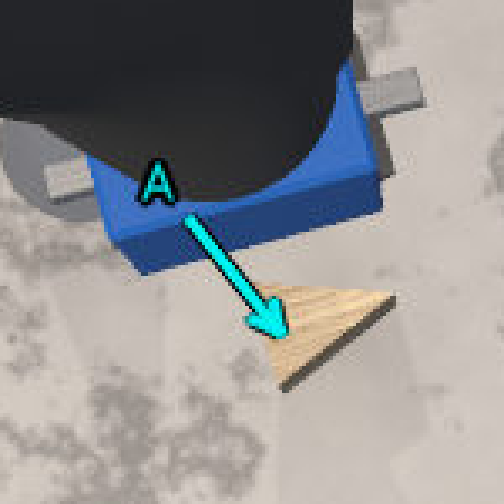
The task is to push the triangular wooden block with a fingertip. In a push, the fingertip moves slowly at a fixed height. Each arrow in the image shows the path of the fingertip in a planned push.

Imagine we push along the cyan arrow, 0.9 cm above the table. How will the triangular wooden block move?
It slides, and turns counterclockwise by about 40° (seen from above).
